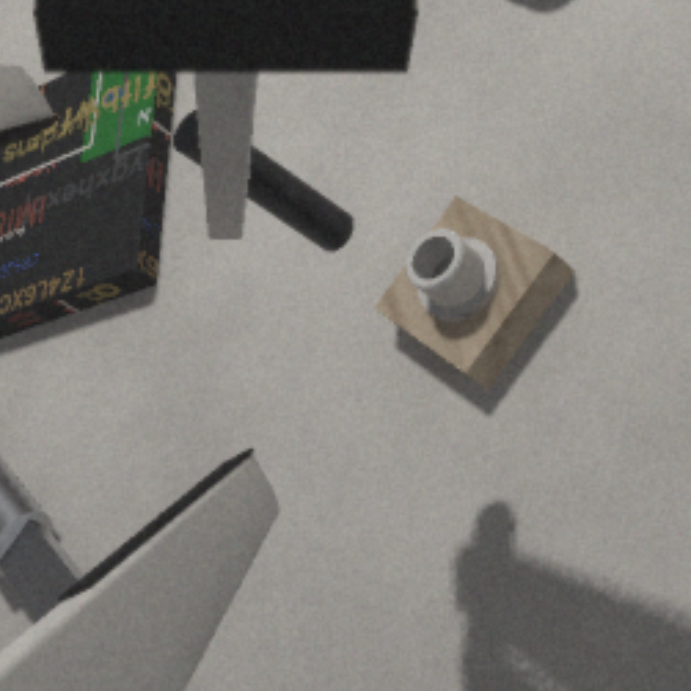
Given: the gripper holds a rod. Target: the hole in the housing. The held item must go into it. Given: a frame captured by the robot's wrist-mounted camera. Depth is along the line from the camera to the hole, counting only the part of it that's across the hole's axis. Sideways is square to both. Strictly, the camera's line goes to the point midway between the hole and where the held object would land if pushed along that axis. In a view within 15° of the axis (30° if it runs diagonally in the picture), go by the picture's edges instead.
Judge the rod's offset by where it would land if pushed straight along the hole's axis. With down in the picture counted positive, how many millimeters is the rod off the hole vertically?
7 mm
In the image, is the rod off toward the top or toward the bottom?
Bottom
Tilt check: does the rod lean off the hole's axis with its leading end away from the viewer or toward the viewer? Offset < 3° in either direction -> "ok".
Toward
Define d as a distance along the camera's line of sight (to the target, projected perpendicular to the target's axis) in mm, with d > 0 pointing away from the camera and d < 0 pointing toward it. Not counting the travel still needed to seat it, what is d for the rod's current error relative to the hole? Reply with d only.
-8
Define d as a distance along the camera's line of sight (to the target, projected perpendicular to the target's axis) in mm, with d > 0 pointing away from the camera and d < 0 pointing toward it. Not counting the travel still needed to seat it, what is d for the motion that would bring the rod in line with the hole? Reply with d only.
8
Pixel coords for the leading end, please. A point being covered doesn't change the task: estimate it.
(337, 232)
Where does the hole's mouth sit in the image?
(432, 257)
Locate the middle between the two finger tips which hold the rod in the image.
(225, 174)
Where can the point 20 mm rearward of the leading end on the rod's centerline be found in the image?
(247, 170)
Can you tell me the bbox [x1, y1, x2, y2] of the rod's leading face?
[320, 212, 354, 252]
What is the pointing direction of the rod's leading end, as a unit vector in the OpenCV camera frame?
[0.68, 0.45, 0.58]
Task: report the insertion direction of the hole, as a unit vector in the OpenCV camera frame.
[0.61, 0.45, 0.65]
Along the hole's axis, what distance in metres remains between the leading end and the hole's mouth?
0.029 m
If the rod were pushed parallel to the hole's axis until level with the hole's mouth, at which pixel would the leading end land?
(434, 309)
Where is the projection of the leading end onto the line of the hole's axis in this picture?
(337, 177)
